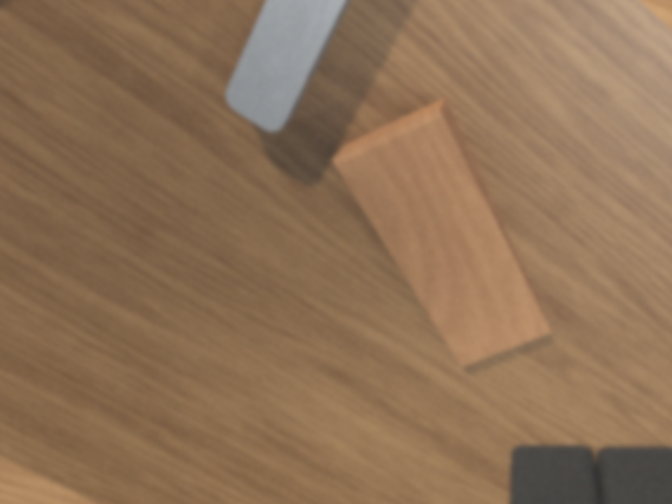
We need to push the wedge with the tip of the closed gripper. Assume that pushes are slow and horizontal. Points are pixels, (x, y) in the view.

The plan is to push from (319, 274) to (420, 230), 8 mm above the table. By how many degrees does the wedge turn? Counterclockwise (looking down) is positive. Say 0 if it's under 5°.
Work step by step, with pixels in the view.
In the view, it goes mostly right.
The center of mass is at (438, 220).
The push's line passes through the center of mass.
Pushing right, through the center of mass, slides it with almost no turn.
Answer: 0
